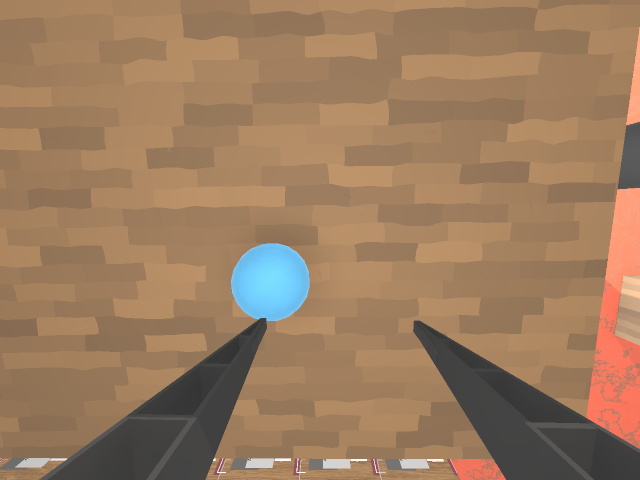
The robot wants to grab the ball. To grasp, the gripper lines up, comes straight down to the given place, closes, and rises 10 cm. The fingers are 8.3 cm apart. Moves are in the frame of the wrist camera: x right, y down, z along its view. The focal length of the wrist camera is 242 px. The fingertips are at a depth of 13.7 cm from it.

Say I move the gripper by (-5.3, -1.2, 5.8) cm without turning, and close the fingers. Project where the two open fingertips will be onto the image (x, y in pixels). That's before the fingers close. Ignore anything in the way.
(217, 283) and (320, 284)

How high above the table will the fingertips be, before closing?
4.3 cm

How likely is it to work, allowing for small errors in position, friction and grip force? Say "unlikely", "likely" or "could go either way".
could go either way
